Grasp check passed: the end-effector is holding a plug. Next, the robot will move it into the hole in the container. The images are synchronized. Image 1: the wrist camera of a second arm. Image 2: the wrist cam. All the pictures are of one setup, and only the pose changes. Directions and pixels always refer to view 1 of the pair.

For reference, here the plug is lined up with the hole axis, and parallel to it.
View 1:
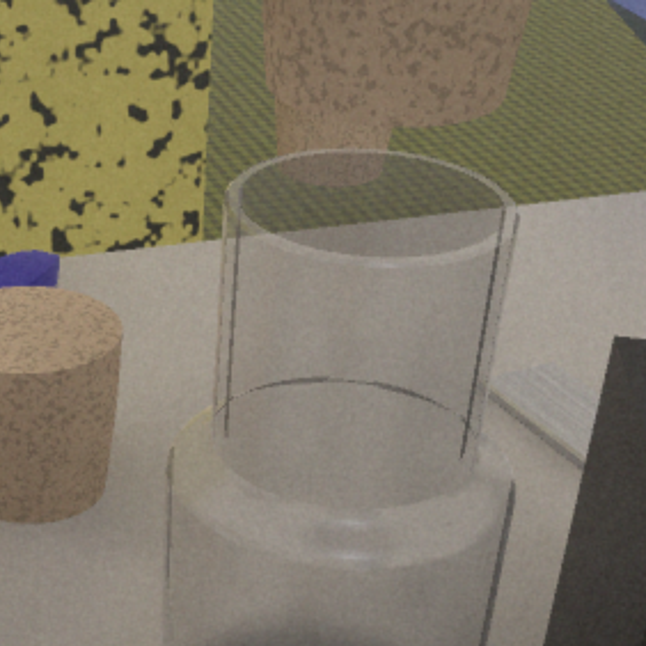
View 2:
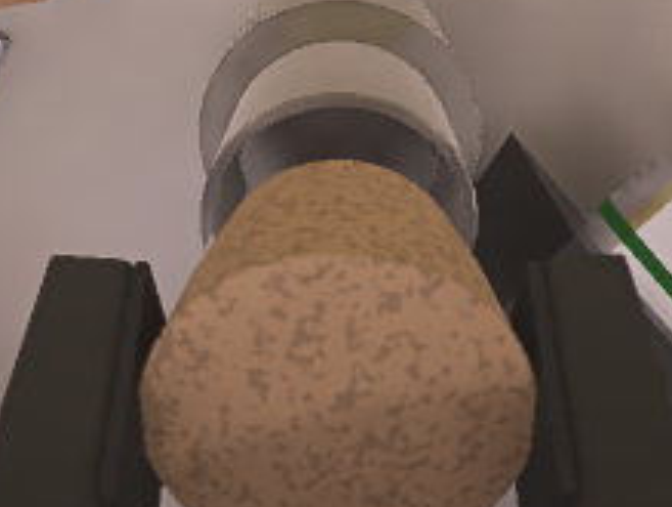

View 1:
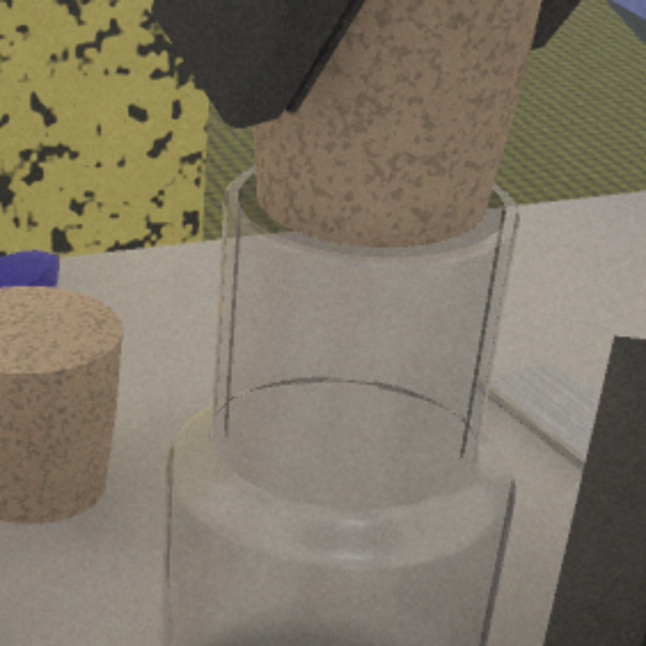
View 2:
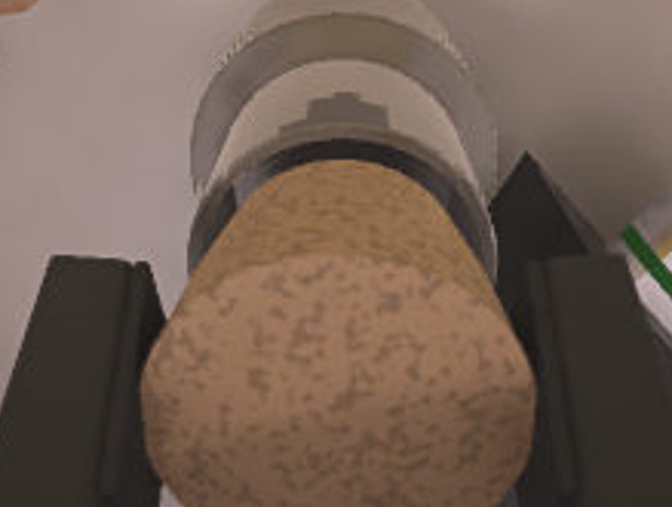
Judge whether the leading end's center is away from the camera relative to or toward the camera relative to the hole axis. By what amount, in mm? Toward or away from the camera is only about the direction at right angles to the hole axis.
0 mm
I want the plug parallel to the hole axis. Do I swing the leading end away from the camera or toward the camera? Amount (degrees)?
0.4° toward
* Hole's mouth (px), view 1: (371, 201)

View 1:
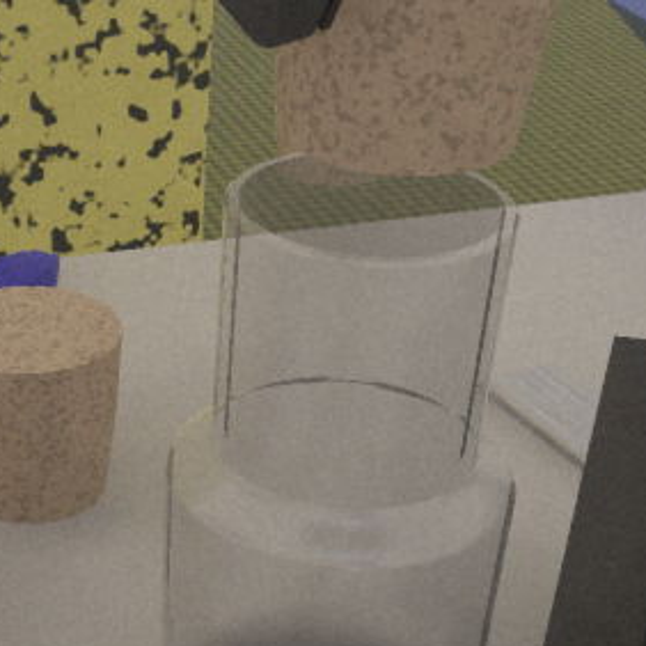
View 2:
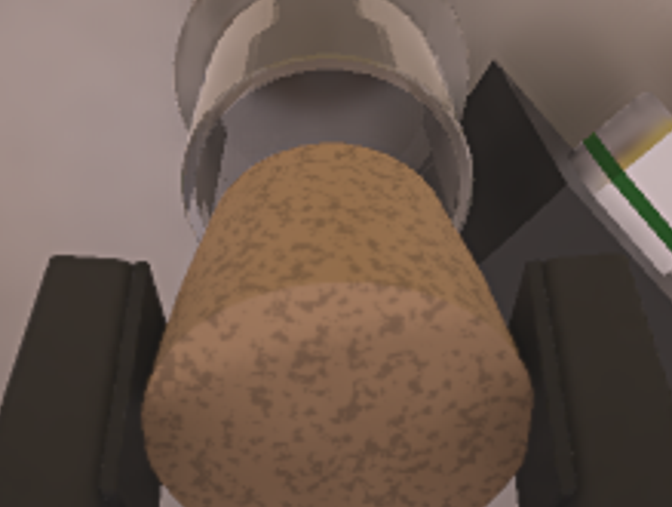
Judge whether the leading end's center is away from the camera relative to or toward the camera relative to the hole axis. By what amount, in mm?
2 mm toward
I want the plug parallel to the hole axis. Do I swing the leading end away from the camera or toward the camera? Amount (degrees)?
0.0°
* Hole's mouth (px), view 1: (371, 201)

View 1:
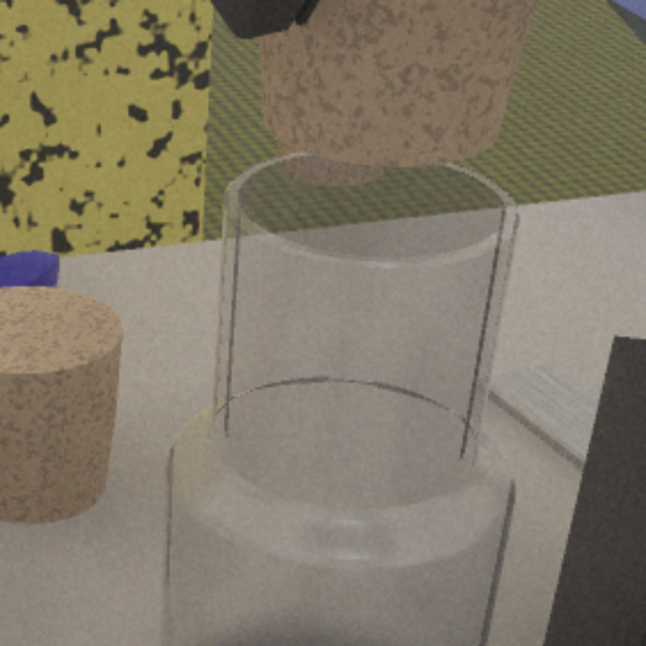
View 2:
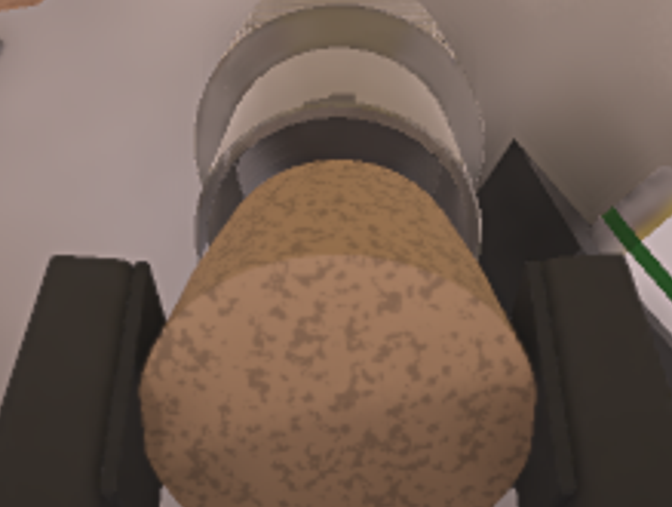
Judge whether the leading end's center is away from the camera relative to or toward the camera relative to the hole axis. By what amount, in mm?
0 mm
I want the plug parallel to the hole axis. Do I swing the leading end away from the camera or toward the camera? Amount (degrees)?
0.0°
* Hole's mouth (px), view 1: (371, 201)

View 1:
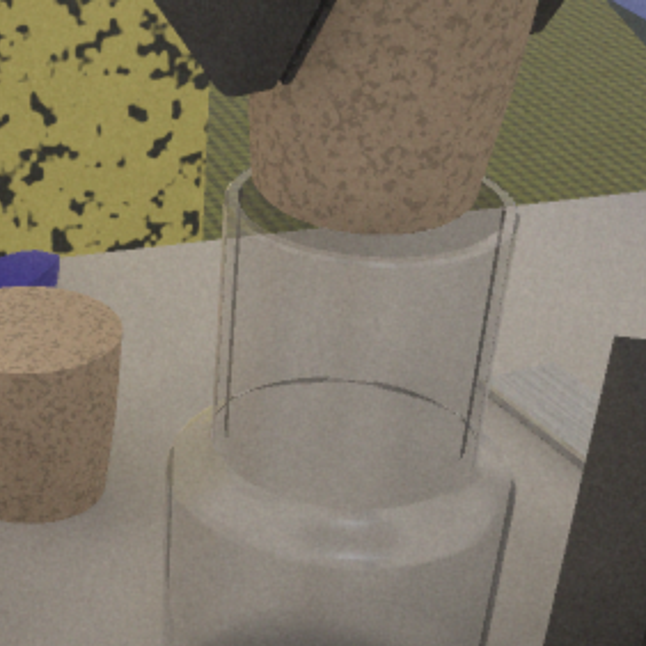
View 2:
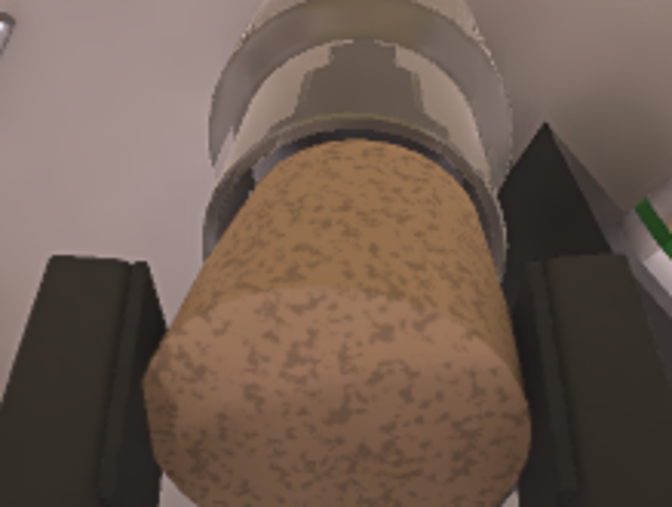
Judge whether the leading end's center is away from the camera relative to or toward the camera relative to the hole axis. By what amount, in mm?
2 mm away
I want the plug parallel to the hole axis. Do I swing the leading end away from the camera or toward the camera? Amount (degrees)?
6.1° toward
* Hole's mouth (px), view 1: (371, 201)
